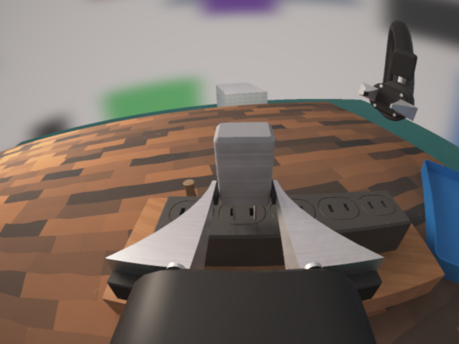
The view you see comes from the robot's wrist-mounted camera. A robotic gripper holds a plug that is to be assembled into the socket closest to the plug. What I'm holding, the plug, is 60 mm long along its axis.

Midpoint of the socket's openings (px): (242, 211)
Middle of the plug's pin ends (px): (244, 216)
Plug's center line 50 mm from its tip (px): (244, 147)
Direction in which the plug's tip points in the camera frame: [0.05, 0.79, 0.61]
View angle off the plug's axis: 41°
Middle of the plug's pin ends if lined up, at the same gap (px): (242, 207)
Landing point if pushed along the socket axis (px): (244, 221)
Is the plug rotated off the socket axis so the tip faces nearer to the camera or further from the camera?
Further
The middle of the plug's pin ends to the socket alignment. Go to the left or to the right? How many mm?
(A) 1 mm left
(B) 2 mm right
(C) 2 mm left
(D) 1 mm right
C
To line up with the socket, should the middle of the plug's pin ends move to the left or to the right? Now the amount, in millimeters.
Left, 2 mm
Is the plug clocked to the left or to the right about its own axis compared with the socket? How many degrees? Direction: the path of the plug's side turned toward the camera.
Left, 1°
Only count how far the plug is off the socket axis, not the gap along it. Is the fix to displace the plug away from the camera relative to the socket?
Yes
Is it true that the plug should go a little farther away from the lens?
Yes
